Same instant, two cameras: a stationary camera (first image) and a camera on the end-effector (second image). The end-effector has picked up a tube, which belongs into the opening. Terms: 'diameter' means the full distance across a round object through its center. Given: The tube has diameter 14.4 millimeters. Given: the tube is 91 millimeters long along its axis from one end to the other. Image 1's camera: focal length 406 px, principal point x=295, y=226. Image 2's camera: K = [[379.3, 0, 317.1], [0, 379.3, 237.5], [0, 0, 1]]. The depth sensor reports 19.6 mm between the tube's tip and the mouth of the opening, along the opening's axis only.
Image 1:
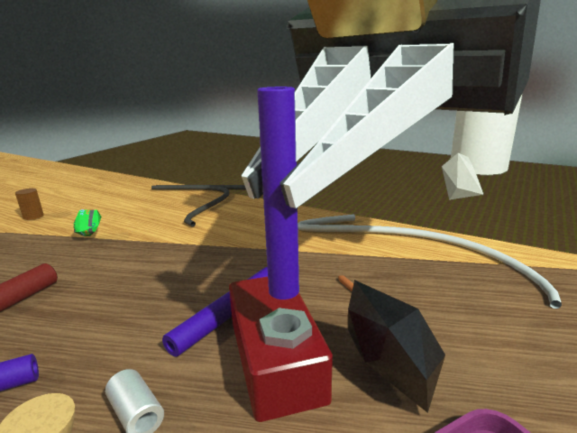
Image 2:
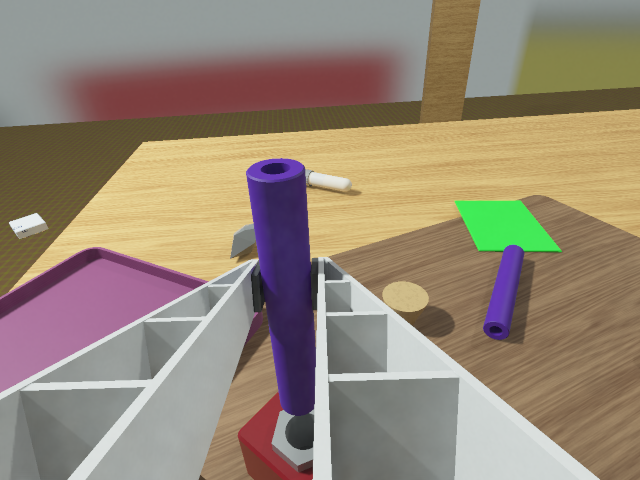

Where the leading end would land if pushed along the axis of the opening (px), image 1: x=285, y=324
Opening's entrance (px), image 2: x=304, y=430

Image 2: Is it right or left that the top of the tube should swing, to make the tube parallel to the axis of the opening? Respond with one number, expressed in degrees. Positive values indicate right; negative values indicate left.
0
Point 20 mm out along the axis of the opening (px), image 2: x=301, y=399

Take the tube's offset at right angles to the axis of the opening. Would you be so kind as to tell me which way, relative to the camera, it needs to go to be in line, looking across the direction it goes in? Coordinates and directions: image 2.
Toward the camera

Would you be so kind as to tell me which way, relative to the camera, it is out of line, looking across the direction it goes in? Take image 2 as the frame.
Away from the camera
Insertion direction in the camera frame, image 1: [0.02, 0.92, 0.40]
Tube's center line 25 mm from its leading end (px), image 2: x=294, y=352
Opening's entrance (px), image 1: x=285, y=323
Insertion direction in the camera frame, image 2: [0.04, 0.84, 0.54]
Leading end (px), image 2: x=299, y=397
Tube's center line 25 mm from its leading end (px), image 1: x=282, y=243
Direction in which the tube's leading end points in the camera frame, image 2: [0.04, 0.84, 0.54]
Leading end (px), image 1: x=284, y=290
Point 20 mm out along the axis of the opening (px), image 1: x=284, y=288
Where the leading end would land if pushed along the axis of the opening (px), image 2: x=302, y=427

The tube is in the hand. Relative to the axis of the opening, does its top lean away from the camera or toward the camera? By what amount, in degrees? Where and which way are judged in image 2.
0°

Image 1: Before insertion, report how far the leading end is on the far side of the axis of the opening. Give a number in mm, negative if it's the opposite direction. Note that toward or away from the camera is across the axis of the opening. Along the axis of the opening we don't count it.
-1.4

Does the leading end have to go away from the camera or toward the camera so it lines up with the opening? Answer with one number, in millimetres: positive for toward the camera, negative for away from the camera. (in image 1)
-1.4
